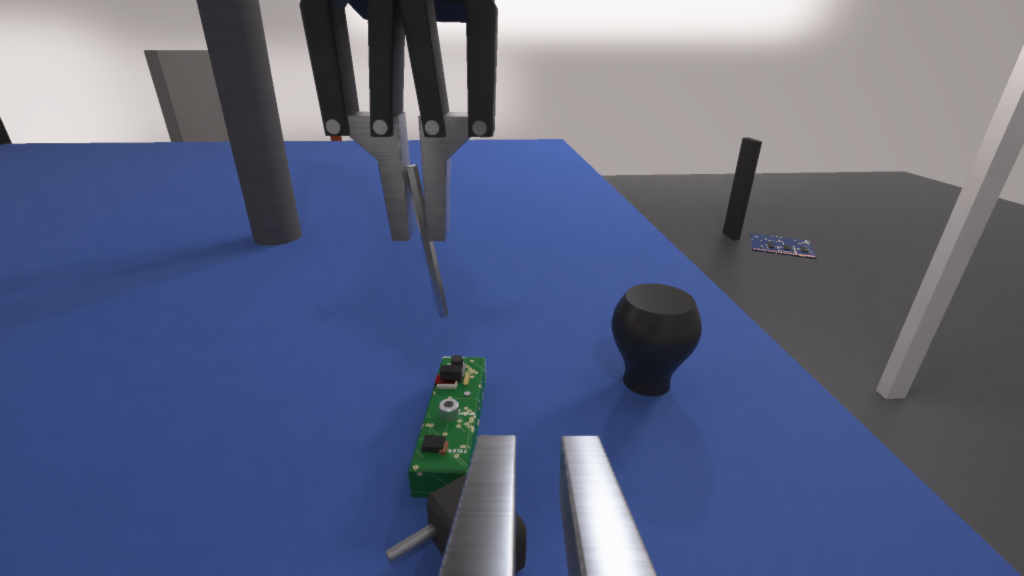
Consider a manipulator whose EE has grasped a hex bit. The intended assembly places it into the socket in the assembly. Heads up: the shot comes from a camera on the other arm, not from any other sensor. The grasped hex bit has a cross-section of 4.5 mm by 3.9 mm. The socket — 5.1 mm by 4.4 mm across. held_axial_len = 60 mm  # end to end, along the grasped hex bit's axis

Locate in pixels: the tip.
[443, 315]
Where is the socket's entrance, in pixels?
[448, 404]
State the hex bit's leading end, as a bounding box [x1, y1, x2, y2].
[438, 313, 448, 318]
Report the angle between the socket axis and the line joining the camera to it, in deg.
50°
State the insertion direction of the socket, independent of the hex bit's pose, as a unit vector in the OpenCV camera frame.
[-0.01, 0.90, 0.44]
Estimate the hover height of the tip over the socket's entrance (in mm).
46 mm
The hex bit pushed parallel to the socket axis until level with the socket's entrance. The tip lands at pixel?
[449, 406]
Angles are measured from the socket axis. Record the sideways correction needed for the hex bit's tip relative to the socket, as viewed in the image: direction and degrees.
Left, 7°
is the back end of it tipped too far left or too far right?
left
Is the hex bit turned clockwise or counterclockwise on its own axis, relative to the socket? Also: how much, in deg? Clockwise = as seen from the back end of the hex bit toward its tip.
Hard to tell from this view: somewhere between 23° clockwise and 13° counterclockwise. A closer look or another angle would help.
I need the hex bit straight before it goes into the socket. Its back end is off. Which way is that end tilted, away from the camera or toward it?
Away from the camera.
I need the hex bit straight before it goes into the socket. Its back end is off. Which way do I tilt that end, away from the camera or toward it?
Toward the camera.
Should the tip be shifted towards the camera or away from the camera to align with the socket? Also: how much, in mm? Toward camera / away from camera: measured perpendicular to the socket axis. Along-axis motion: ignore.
away, 1 mm
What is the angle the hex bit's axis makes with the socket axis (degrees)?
8°
